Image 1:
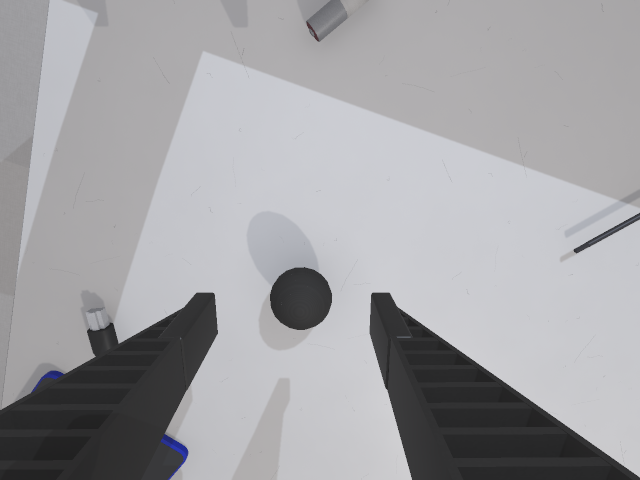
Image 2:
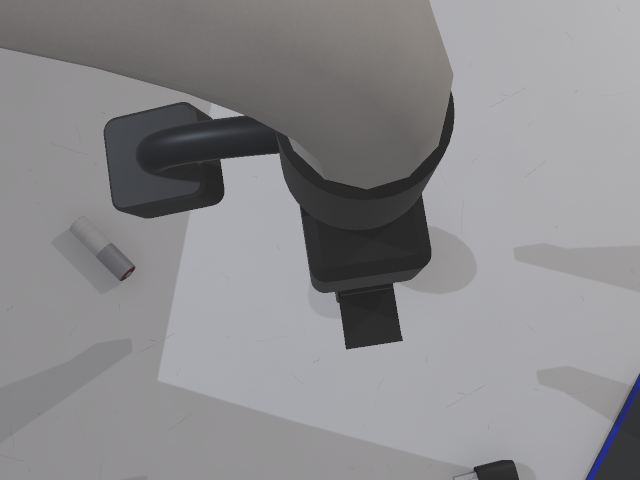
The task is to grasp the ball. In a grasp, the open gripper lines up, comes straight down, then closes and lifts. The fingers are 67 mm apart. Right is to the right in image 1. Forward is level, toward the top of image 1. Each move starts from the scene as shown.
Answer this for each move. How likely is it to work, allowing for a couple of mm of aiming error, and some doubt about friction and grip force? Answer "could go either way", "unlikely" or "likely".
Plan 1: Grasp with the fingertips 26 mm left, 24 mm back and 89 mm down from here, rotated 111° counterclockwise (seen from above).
unlikely
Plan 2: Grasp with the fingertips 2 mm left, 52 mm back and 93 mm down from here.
likely
